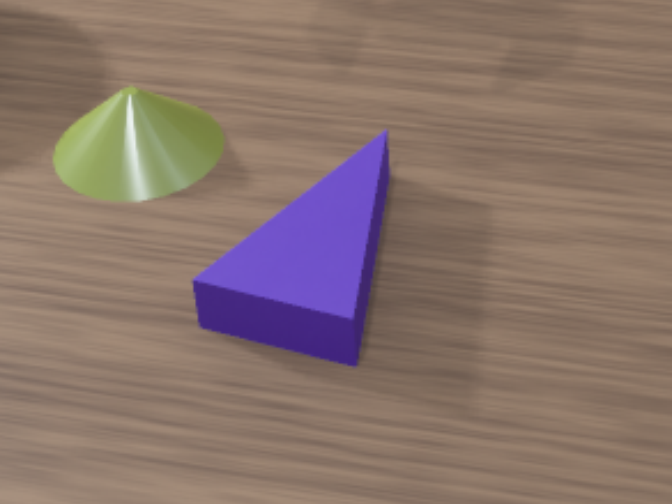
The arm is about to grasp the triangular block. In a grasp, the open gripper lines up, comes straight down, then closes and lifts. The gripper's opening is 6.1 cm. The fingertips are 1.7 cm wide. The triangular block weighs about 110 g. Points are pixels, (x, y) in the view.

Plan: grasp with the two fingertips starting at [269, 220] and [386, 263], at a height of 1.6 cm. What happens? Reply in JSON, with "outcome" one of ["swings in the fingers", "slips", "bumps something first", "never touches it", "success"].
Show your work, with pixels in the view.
Way in: clear.
The fingers overlap it by 1.2 cm from their tips.
Width at the pads: 4.6 cm
Once gripped, the pads press on it about 15° from head-on.
Weight: about 110 g
Center of mass: [315, 262], 1.2 cm horizontally from the middle of where it's gripped
The pads can hold that.
Answer: {"outcome": "success"}
